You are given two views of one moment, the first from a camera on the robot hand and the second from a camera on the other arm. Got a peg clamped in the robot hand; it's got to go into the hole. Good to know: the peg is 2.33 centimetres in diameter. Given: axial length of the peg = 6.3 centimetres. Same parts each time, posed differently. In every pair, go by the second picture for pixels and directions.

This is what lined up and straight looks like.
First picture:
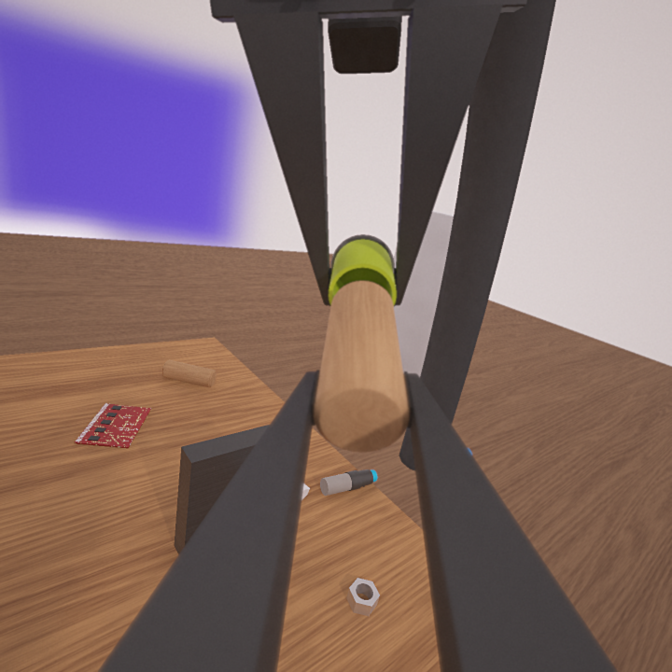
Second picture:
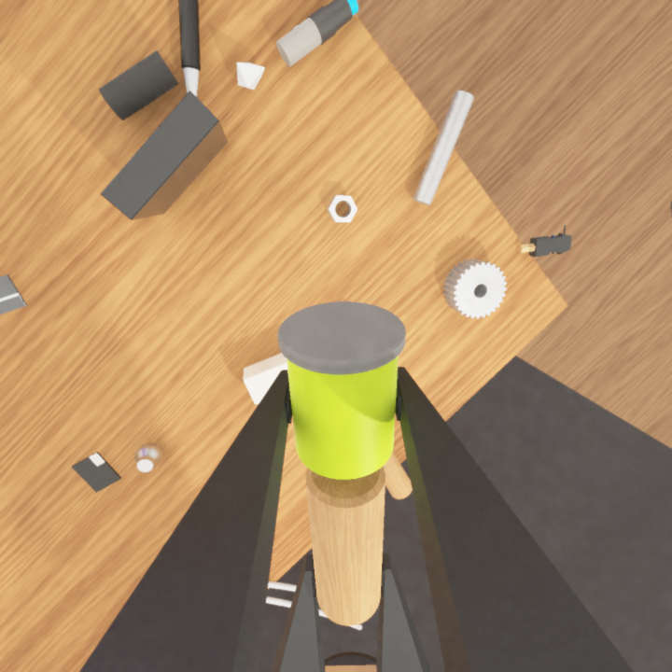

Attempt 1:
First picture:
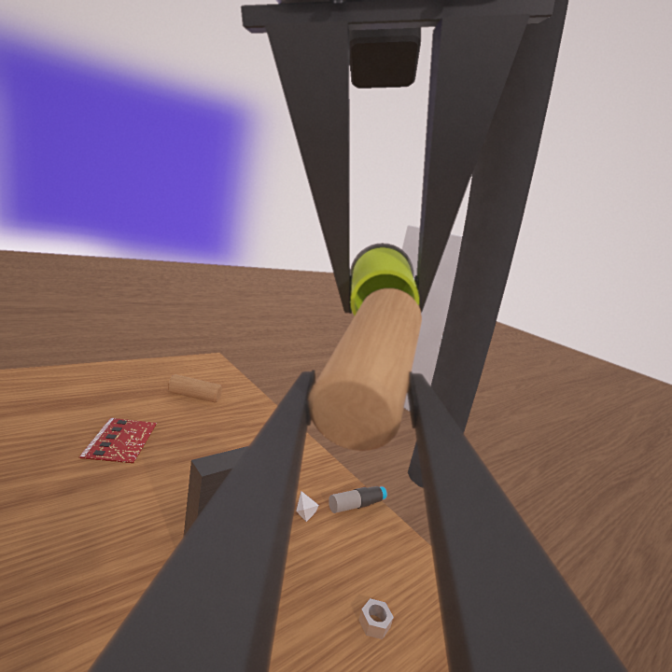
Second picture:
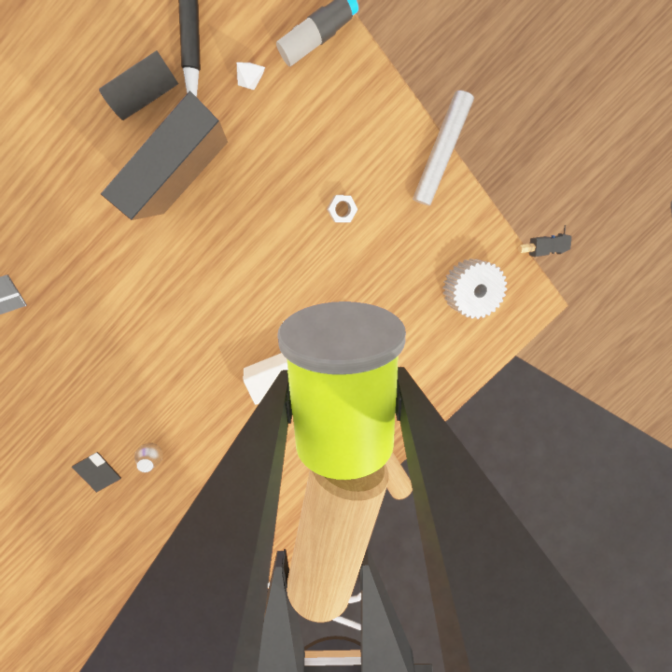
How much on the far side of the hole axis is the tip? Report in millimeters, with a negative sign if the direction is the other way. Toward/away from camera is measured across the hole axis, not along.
+1.4
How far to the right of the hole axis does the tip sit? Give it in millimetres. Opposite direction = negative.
+1.8
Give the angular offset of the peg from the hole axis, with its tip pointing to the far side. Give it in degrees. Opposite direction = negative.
+1
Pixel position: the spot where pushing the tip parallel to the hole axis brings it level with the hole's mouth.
[350, 437]
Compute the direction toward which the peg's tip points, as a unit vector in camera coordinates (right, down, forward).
[0.17, -0.87, -0.46]

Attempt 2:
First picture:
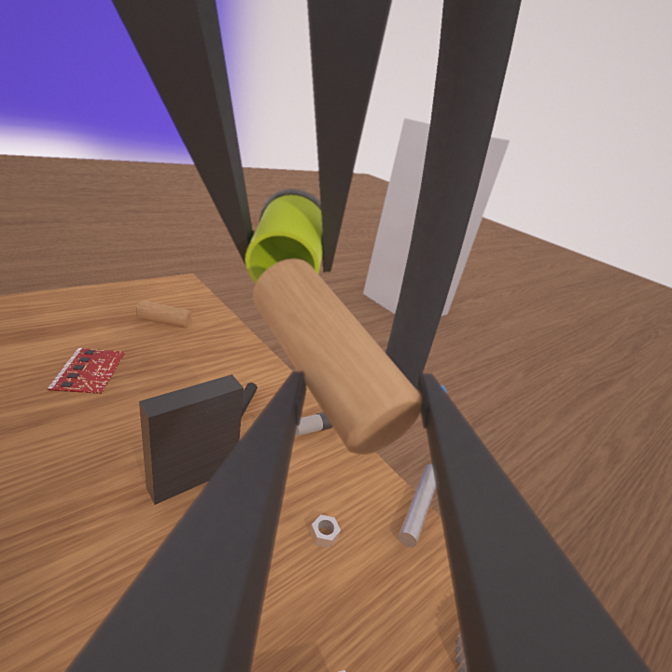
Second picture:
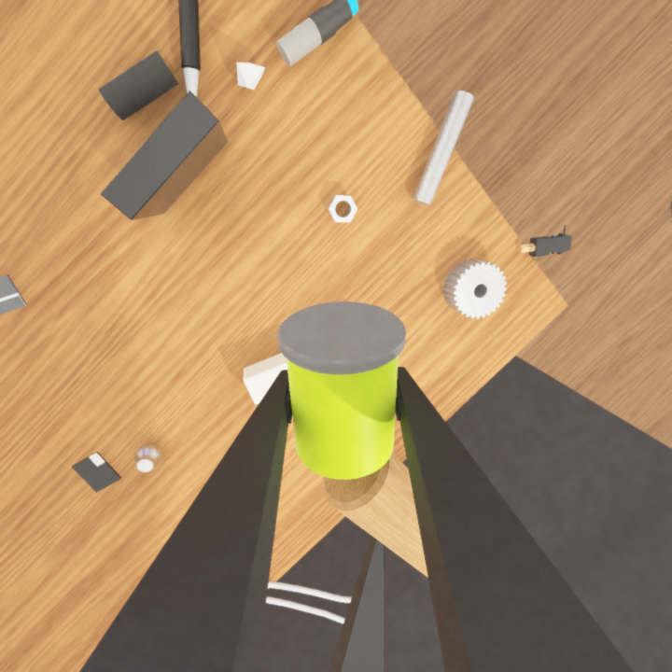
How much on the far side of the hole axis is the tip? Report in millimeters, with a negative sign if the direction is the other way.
+0.9
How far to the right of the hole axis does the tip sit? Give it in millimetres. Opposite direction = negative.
+1.9
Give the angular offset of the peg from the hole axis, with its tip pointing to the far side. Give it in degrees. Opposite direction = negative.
-10
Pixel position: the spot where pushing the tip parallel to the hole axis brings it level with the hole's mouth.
[351, 438]
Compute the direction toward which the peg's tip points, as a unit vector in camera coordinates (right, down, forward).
[-0.57, -0.64, -0.52]
